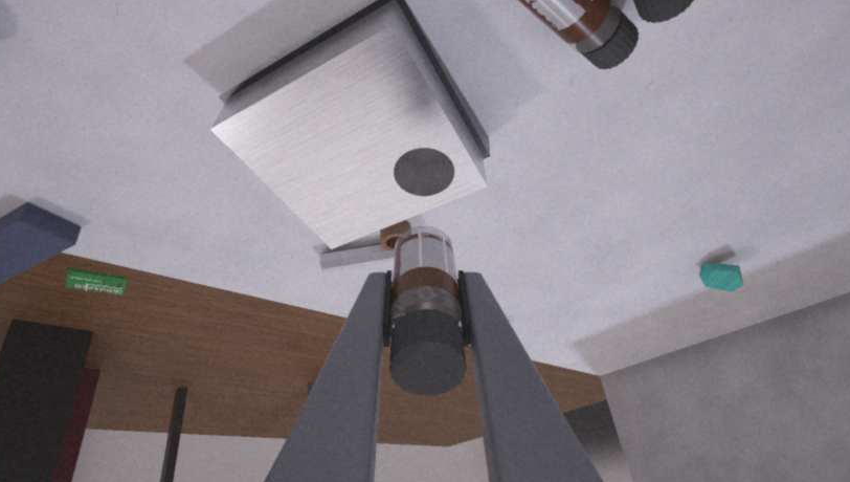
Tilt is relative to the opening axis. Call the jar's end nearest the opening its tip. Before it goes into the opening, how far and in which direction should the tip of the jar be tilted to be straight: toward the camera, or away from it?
14° toward the camera
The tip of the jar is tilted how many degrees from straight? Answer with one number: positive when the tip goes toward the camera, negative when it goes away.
-14°
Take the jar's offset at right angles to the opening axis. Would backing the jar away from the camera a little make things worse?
No
